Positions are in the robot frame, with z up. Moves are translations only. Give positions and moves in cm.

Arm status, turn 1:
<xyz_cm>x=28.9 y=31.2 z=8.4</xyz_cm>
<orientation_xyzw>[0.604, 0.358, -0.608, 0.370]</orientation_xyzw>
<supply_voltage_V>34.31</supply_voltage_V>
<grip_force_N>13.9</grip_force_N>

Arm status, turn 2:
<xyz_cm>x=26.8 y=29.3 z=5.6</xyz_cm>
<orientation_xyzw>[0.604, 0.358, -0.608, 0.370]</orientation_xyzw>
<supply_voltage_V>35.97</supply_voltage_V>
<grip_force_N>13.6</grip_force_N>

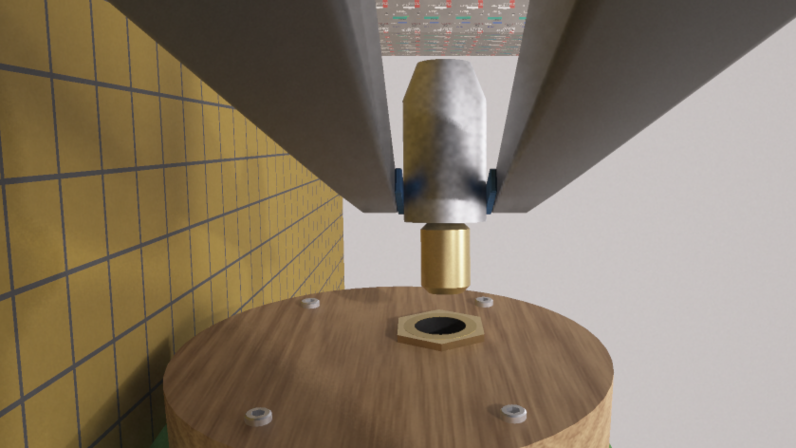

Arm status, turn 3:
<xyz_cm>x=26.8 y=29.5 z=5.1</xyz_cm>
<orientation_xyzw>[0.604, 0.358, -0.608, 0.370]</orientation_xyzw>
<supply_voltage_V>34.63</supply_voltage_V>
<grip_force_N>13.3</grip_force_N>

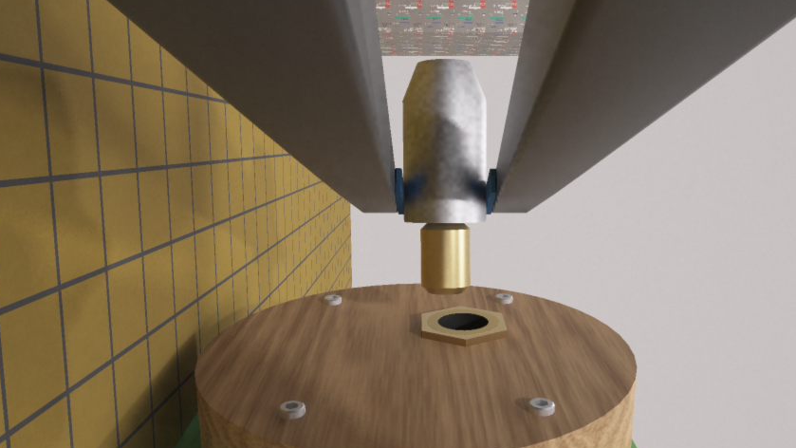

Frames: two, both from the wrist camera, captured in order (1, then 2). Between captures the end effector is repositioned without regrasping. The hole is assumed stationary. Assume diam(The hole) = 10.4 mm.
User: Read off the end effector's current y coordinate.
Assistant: 29.5 cm
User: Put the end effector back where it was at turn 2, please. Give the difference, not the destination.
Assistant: x=0.0 y=-0.2 z=0.5
